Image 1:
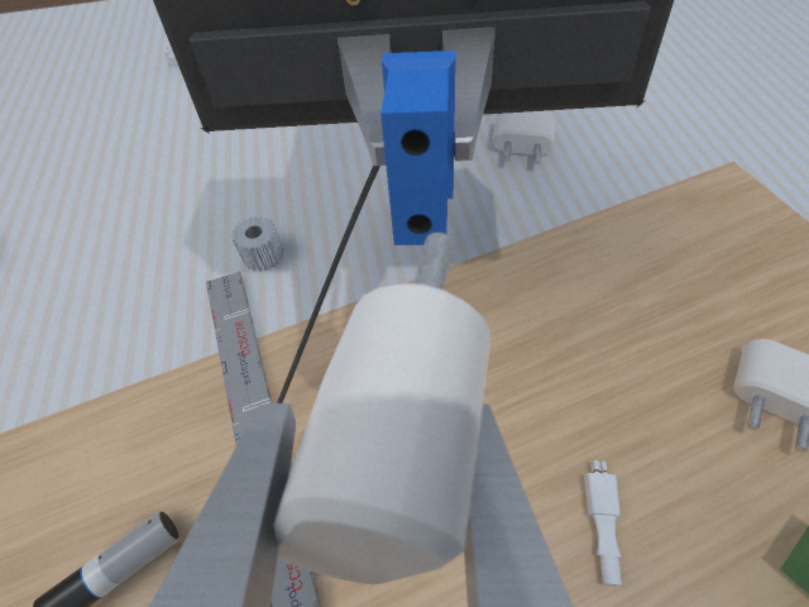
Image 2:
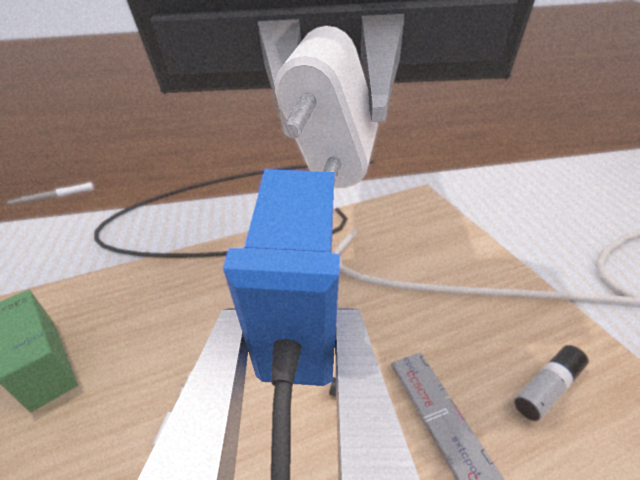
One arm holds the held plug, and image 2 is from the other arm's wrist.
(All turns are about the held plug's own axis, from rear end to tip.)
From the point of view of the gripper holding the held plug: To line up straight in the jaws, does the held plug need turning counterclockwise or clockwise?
counterclockwise
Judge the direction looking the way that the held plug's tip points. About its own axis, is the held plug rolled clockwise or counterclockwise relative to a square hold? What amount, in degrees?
19° clockwise
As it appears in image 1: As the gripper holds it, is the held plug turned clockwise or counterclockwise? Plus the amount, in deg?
19° clockwise
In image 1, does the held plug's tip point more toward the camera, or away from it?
away
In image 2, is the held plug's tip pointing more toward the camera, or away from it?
toward
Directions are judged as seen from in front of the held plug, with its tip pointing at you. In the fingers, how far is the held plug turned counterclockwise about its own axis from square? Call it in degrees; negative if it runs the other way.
19
